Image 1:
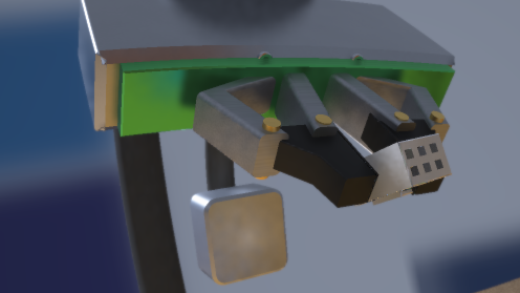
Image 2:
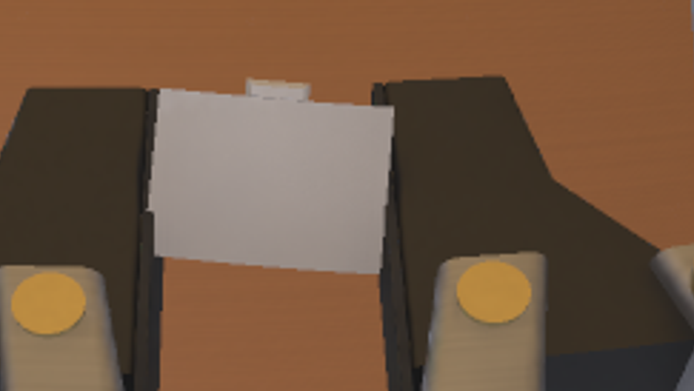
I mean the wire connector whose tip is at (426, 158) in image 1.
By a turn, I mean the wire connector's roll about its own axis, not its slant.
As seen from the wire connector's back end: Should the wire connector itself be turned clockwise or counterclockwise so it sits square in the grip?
Counterclockwise
